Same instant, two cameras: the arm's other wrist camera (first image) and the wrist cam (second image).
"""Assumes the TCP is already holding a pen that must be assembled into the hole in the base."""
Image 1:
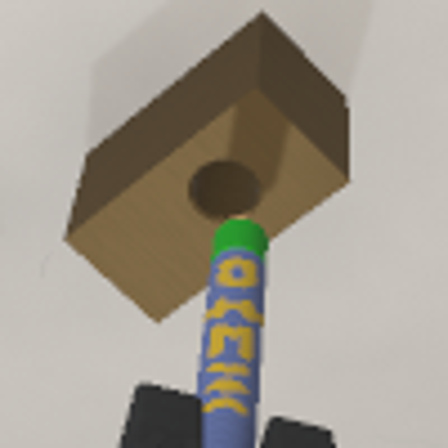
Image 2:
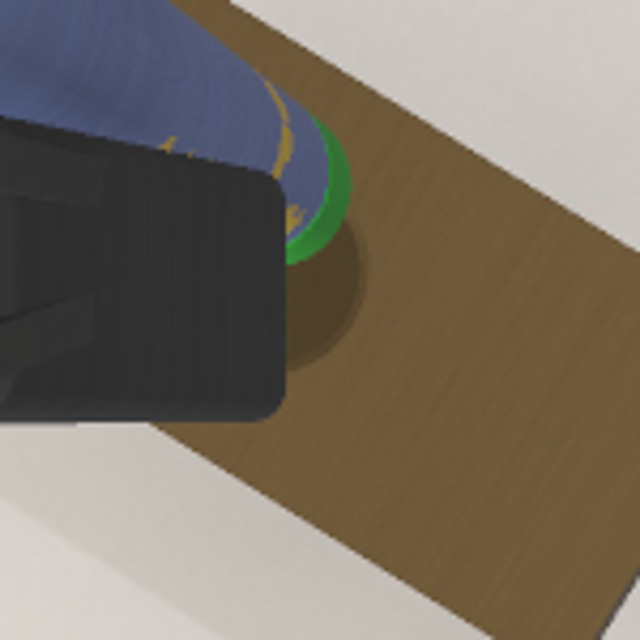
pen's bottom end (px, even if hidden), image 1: (241, 239)
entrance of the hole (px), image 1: (225, 191)
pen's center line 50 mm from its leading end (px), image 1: (225, 423)
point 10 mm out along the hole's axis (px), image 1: (221, 221)
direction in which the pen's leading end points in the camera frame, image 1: [0.06, -0.55, 0.83]
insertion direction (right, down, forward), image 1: [0.06, -0.55, 0.83]
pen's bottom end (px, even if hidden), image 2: (273, 187)
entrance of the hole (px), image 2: (262, 268)
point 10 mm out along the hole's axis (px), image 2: (235, 257)
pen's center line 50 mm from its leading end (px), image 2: (88, 80)
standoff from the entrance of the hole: 10.3 mm
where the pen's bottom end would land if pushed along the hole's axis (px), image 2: (299, 201)
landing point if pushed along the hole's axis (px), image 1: (243, 208)
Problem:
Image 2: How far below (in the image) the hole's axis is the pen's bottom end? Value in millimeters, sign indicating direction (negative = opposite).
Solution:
-4.1
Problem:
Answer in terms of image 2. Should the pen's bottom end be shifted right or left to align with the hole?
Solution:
left
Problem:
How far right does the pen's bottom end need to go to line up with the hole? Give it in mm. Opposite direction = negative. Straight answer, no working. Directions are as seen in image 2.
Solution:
-2.3
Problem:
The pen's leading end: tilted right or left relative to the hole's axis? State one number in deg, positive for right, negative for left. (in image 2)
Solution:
0
